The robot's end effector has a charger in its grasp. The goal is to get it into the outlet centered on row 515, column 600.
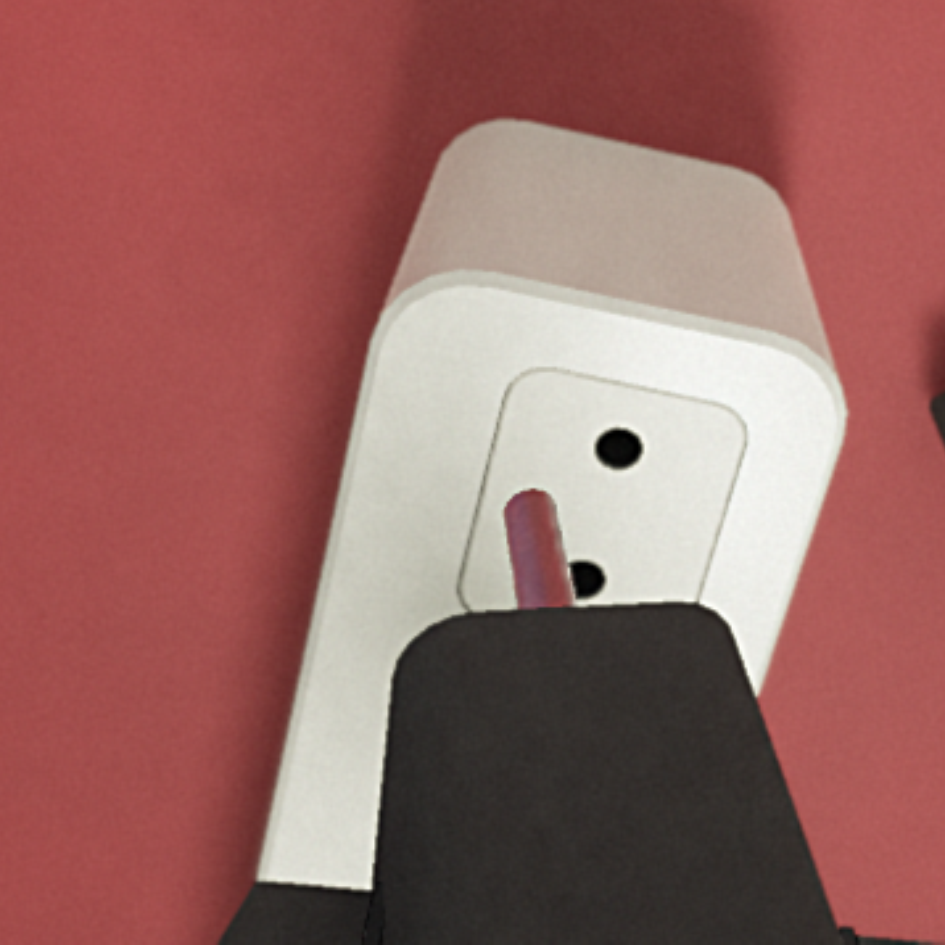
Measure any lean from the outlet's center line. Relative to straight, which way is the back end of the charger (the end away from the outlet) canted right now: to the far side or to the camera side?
Far side

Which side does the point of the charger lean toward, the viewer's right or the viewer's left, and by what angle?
The viewer's left, 11°

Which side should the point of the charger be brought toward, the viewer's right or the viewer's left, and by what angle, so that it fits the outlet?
The viewer's right, 11°

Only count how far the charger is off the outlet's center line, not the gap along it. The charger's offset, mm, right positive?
-7.7 mm

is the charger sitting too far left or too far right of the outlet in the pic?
too far left

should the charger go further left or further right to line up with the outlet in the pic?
further right

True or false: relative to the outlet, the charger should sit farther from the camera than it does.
True

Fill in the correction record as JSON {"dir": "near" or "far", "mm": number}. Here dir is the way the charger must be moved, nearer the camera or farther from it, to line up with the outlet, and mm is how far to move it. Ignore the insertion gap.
{"dir": "far", "mm": 22.8}

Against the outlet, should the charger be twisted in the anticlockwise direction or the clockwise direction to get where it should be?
clockwise

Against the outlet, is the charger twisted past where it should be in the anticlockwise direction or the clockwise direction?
anticlockwise
